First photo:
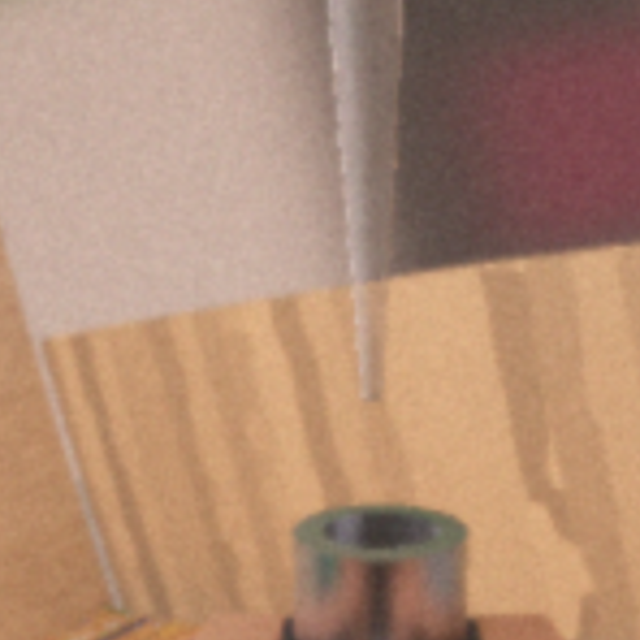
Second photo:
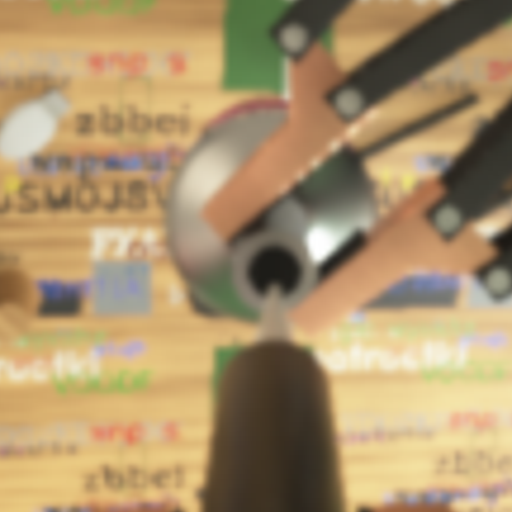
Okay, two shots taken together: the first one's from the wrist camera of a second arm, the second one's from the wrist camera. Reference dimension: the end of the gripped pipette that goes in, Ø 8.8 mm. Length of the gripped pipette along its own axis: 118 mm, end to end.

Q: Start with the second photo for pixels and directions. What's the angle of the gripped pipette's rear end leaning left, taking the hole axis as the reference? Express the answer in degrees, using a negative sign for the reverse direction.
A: 1
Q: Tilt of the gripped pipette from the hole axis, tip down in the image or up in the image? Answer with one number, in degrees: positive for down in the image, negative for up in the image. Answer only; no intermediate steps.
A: -2
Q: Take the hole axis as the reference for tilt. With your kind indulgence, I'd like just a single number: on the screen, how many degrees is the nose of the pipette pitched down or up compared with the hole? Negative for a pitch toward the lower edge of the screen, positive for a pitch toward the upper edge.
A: +2°
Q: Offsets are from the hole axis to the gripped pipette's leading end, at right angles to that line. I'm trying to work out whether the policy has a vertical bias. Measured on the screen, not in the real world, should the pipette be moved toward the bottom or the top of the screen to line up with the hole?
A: Top
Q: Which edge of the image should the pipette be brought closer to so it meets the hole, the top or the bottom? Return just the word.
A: top
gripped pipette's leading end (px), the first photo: x=372, y=398
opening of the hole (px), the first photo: x=380, y=529
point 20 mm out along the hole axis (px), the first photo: x=380, y=295
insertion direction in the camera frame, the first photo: [0.00, 0.96, 0.28]
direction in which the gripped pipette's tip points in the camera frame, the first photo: [0.02, 0.97, 0.25]
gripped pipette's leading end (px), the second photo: x=274, y=290
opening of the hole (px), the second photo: x=274, y=272
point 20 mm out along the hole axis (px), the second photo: x=276, y=295
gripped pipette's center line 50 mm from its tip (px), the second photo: x=274, y=380
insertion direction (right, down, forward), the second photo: [-0.02, -0.27, 0.96]
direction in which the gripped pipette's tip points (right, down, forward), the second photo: [-0.01, -0.30, 0.95]
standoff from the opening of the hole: 11 mm
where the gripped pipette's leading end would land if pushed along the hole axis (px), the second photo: x=274, y=277
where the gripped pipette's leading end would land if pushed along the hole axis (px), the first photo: x=372, y=527
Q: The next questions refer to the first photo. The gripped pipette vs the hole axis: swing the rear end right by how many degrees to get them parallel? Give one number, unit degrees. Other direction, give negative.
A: 1
